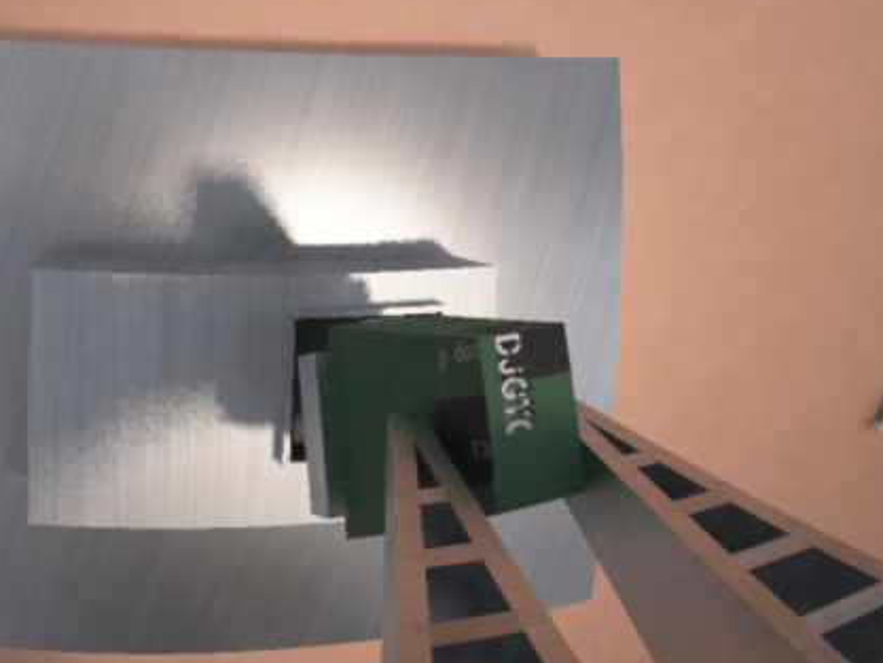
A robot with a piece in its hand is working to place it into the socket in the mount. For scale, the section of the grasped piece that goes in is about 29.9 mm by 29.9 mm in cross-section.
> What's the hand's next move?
Tilt the piece's tail end 5 degrees left and 17 degrees down in the image, pivoting on its tip. Turn it 3 degrees clockwise, as seen from its tail end. Move the piece 5.6 mm right. Then guide it straight in.
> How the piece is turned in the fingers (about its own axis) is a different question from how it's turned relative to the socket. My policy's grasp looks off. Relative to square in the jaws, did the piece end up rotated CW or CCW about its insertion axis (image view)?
CCW
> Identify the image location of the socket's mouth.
(367, 388)
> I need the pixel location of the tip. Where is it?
(378, 426)
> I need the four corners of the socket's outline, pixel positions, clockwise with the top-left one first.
(299, 322), (438, 316), (431, 448), (293, 458)
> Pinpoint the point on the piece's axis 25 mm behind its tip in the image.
(435, 424)
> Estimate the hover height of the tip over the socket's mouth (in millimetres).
26.7 mm
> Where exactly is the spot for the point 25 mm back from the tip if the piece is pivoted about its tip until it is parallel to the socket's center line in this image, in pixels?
(424, 468)
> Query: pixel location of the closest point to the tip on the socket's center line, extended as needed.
(407, 422)
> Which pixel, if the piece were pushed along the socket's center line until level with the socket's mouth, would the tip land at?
(342, 391)
